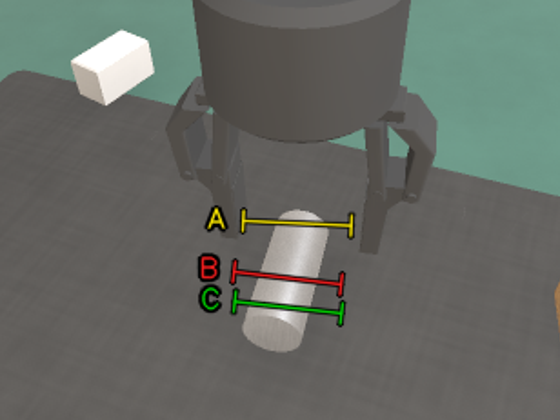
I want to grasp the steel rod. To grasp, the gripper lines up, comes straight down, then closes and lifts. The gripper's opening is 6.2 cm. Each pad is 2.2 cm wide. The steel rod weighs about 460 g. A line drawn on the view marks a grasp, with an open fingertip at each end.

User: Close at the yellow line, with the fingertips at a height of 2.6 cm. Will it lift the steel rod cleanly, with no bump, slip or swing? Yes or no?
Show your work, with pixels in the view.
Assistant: Open fingertips: (243, 220) and (351, 225)
Way in: clear.
The fingers overlap it by 0.5 cm from their tips.
They meet a corner or a slope.
That's too steep for friction to hold.
Answer: No
